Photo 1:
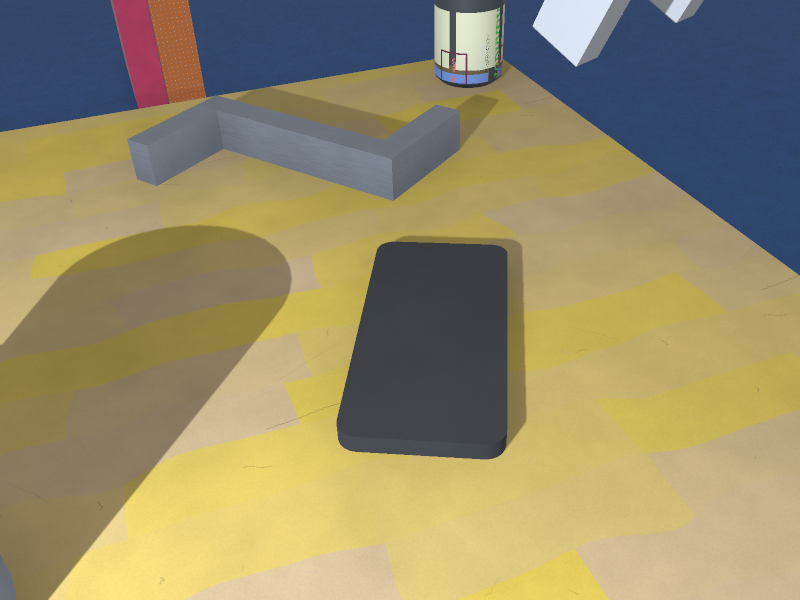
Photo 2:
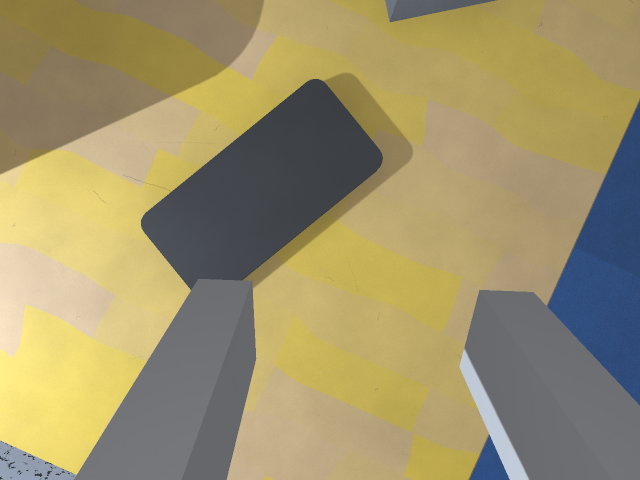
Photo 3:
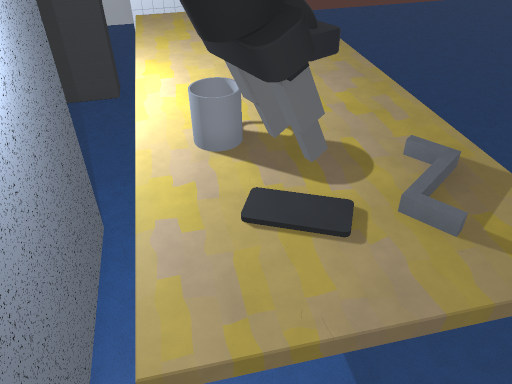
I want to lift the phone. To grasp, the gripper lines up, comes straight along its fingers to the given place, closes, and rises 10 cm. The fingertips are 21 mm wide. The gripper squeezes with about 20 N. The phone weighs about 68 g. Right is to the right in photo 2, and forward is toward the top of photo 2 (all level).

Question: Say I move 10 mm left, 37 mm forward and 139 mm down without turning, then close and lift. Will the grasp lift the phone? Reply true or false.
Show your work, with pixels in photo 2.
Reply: Open fingertips: (278, 208) and (357, 211)
Their height above the table: 9 mm
Way in: a finger hits the phone at (277, 225).
Answer: false

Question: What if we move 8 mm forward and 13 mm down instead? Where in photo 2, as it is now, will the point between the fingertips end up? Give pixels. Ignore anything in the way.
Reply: (355, 282)

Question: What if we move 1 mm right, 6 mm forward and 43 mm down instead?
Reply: (348, 277)

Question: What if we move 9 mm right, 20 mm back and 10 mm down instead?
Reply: (391, 393)

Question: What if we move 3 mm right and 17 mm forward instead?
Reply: (375, 250)

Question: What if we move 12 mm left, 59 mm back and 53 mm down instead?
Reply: (312, 449)
